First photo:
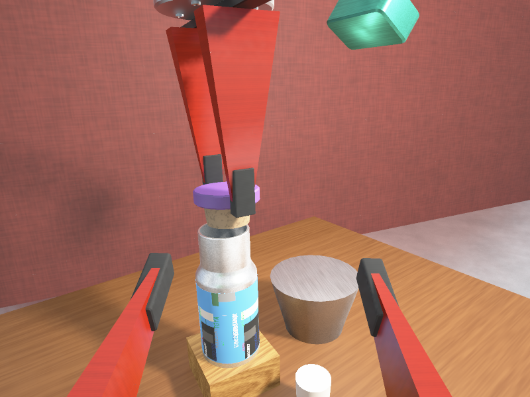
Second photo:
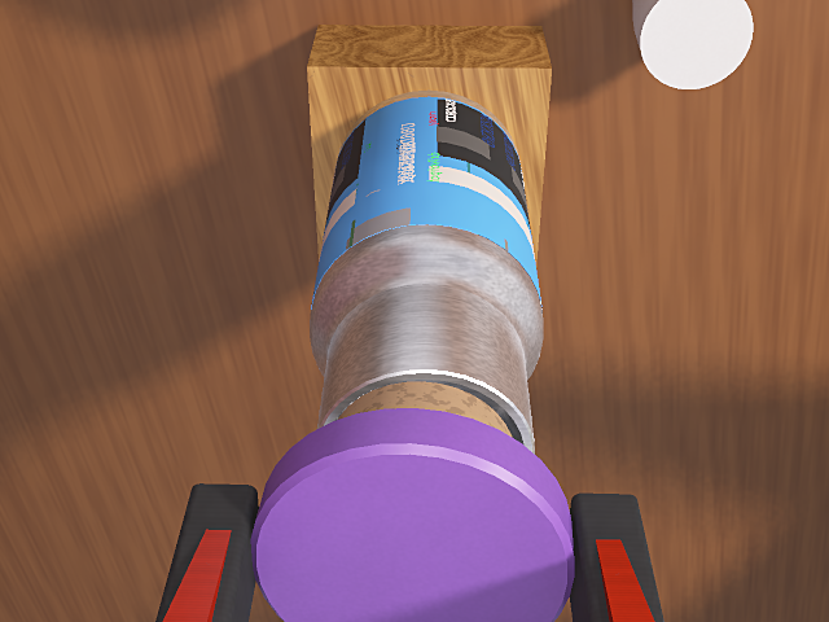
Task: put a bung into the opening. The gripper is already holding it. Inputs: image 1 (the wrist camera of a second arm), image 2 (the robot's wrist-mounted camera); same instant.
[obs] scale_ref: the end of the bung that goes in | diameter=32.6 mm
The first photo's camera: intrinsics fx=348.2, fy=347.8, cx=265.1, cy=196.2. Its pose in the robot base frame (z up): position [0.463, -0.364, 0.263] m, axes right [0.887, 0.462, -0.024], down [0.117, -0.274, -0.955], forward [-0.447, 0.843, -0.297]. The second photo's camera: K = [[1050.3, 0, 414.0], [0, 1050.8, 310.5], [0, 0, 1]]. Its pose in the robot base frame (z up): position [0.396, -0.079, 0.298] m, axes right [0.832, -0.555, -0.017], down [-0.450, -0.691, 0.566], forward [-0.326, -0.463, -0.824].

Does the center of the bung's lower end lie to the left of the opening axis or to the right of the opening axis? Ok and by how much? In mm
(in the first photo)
3.6 mm right
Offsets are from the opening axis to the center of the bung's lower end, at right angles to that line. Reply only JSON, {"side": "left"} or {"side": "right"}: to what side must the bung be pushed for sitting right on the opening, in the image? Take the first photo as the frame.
{"side": "left"}
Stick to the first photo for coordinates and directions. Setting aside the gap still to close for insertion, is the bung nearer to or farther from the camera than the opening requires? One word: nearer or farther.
farther
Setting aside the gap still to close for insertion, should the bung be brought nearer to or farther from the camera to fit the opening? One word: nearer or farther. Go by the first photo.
nearer
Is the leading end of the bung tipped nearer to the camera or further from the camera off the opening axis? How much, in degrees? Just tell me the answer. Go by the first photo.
3.3° nearer
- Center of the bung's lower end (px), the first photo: (228, 222)
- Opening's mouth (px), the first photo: (223, 228)
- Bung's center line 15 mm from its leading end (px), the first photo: (227, 201)
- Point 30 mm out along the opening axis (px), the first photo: (220, 187)
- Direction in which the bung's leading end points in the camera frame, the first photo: [0.03, 0.97, 0.24]
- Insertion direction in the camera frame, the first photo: [0.02, 0.95, 0.30]
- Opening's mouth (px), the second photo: (424, 458)
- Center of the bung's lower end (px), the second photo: (421, 456)
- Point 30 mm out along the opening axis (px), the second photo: (422, 603)
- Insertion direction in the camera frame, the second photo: [0.02, -0.57, 0.82]
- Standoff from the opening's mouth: 4.0 mm
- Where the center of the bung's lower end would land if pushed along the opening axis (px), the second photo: (422, 439)
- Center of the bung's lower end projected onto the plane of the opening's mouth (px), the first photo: (228, 227)
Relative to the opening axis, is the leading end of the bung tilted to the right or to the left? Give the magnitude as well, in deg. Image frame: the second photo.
3.0° right
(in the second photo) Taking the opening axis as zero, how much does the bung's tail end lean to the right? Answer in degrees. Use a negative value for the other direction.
-3.0
